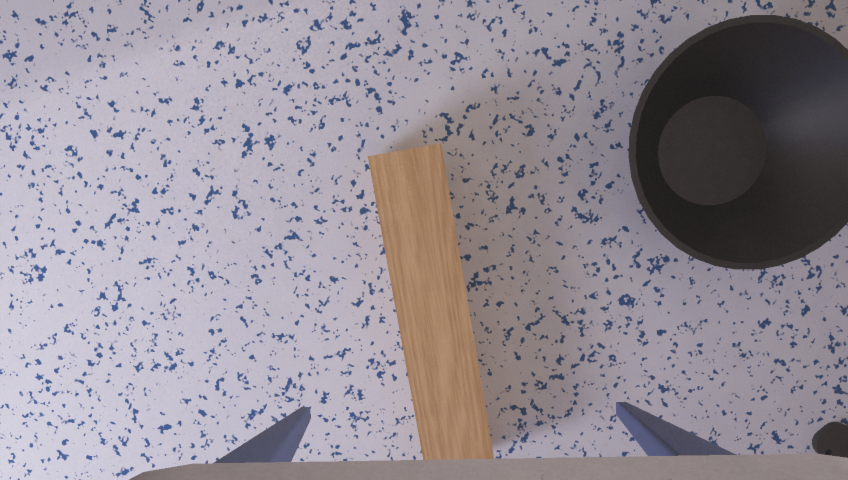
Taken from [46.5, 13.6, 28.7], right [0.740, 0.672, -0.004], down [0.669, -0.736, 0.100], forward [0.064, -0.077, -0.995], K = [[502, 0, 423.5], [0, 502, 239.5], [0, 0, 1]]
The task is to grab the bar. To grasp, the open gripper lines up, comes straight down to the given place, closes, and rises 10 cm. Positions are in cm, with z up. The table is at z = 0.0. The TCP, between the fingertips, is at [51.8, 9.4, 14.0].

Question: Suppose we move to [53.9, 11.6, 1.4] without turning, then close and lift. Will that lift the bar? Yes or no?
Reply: No

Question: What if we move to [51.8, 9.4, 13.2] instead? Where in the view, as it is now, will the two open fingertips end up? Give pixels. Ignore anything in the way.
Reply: [316, 402] and [606, 397]

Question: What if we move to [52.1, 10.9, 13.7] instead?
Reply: [353, 379] and [654, 374]

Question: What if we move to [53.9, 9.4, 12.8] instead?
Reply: [366, 438] and [647, 433]

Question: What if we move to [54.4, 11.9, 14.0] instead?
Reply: [427, 409] and [733, 404]

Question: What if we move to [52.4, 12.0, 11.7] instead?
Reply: [386, 342] and [655, 337]

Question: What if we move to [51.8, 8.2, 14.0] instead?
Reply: [285, 440] and [588, 435]

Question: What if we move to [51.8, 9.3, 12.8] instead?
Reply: [316, 399] and [599, 394]

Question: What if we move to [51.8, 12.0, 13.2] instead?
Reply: [369, 344] and [662, 339]
